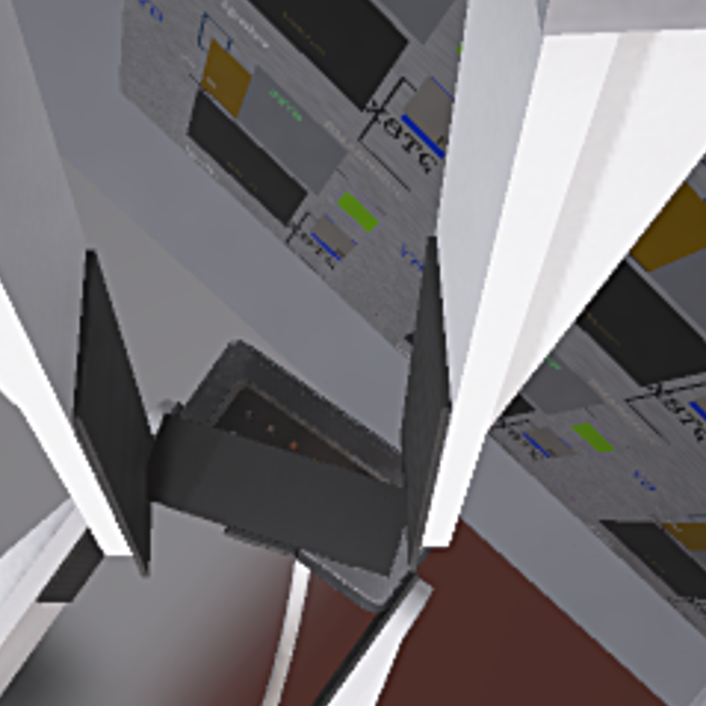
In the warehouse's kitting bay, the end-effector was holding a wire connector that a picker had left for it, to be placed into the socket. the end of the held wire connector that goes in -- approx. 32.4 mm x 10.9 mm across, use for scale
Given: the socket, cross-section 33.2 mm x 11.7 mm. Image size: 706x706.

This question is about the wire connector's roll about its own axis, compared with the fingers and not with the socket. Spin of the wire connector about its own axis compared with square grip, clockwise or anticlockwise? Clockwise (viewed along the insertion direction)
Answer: Clockwise

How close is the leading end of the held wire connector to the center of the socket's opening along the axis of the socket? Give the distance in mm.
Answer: Unclear when looking along the axis: probably 0 to 14 mm. A look from the side would settle it.

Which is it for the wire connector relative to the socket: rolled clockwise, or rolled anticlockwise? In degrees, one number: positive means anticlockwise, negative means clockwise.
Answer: 18

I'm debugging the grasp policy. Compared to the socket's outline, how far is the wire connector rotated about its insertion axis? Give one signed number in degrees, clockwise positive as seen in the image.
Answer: -18°
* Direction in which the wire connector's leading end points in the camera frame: [0.05, 0.01, 1.00]

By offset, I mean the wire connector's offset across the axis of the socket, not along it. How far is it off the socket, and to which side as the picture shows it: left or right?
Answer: 4 mm to the left

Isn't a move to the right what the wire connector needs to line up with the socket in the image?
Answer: Yes
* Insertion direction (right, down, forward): [0.05, 0.01, 1.00]
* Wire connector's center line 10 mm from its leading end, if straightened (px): (277, 497)

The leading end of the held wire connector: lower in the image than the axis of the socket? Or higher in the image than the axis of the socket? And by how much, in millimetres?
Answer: Lower, 6 mm

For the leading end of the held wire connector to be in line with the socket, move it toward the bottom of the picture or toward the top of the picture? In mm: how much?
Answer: Up, 6 mm
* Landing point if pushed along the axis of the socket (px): (283, 508)
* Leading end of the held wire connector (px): (280, 504)
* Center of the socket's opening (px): (307, 470)
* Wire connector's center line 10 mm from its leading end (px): (277, 497)
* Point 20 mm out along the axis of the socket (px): (305, 452)

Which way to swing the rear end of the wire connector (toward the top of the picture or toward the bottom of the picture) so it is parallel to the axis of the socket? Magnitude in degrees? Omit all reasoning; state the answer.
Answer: 0°
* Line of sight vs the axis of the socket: 7°
